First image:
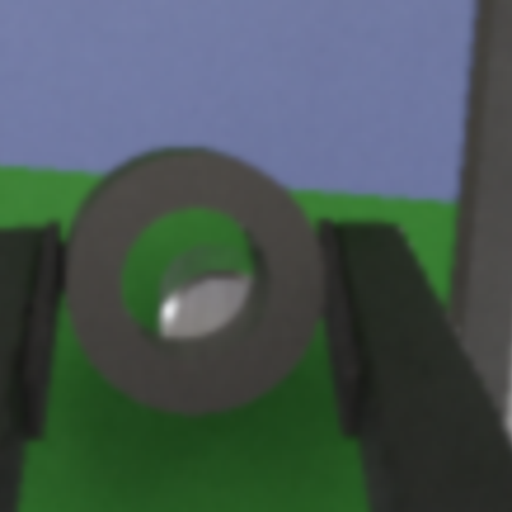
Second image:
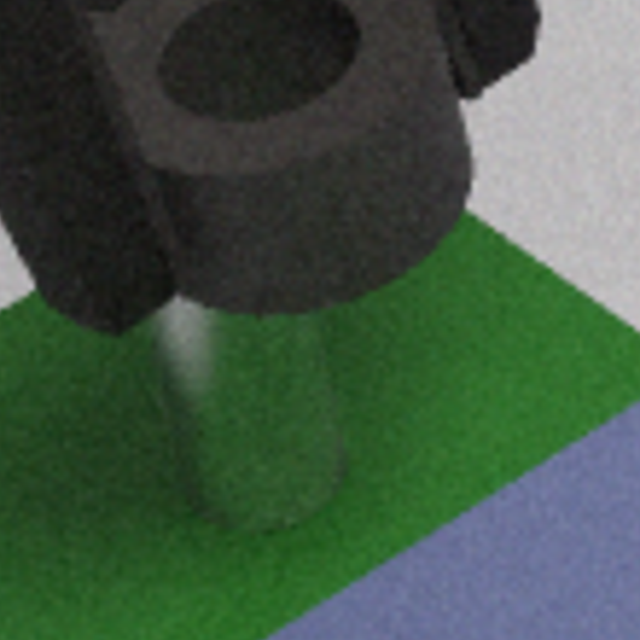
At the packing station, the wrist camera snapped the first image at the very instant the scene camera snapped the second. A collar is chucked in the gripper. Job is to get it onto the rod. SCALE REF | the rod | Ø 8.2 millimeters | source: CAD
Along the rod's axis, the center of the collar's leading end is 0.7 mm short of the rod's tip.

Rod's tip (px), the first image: (221, 330)
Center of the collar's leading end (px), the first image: (183, 268)
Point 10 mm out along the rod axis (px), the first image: (228, 354)
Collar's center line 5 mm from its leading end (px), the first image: (190, 276)
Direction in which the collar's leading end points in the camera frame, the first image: [-0.09, -0.08, 0.99]
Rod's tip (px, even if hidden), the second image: (201, 199)
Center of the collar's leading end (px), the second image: (300, 195)
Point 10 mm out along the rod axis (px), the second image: (162, 31)
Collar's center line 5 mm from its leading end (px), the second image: (277, 116)
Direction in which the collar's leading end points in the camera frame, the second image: [0.28, 0.80, 0.54]
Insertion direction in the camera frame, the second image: [0.22, 0.83, 0.51]
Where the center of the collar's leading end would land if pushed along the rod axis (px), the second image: (303, 207)
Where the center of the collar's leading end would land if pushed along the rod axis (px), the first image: (182, 267)

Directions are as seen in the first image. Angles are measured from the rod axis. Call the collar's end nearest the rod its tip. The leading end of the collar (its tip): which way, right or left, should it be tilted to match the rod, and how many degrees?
Right, 4°

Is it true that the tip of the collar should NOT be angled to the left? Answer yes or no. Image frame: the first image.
yes

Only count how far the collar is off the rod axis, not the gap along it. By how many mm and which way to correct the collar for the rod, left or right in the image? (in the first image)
2.7 mm right

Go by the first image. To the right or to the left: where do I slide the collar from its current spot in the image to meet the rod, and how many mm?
To the right, 2.7 mm

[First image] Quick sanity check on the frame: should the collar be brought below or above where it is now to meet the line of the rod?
Below

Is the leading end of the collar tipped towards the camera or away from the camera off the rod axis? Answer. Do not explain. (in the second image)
Away

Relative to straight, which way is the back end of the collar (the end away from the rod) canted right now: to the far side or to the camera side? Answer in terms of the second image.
Camera side
